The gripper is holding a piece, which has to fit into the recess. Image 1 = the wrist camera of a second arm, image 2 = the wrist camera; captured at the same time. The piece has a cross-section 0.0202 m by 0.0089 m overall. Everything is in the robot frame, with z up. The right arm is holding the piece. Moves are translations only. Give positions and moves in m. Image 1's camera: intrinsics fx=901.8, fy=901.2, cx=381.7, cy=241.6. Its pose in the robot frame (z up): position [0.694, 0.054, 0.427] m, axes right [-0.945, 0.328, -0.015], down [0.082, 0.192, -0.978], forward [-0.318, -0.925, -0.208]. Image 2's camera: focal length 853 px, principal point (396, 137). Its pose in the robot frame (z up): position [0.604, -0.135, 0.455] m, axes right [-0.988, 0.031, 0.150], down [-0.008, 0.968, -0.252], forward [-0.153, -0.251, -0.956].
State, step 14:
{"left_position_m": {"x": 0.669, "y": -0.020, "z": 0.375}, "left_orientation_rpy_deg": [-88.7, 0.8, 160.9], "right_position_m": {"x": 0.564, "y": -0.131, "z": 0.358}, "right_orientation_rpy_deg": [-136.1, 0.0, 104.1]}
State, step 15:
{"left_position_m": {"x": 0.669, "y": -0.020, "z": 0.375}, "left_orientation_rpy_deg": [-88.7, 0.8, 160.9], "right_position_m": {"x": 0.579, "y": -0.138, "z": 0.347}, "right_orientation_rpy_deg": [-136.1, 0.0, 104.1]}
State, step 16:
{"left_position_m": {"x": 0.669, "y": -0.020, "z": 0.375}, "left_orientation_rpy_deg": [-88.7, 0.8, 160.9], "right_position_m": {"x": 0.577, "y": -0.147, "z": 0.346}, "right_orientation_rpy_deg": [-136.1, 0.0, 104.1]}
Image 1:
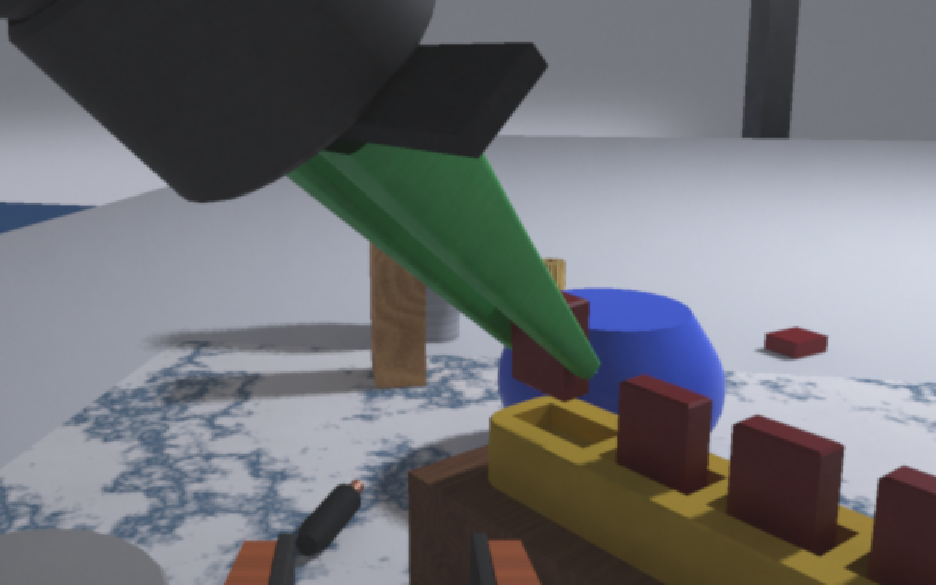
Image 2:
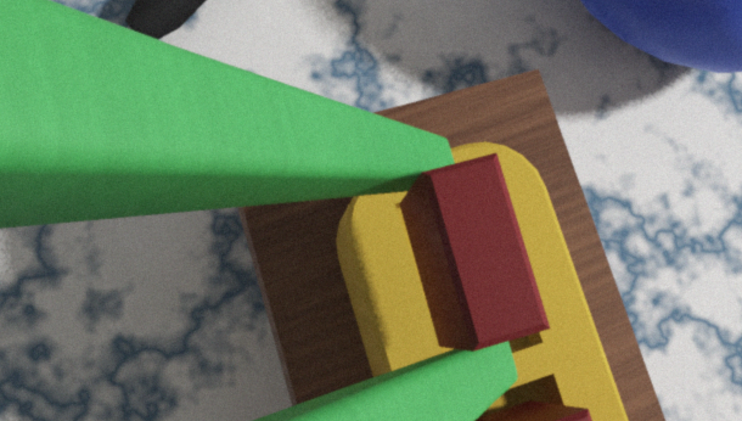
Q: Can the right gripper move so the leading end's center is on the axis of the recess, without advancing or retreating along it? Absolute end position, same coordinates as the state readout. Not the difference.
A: {"x": 0.571, "y": -0.147, "z": 0.346}

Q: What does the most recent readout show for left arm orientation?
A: [-88.7, 0.8, 160.9]
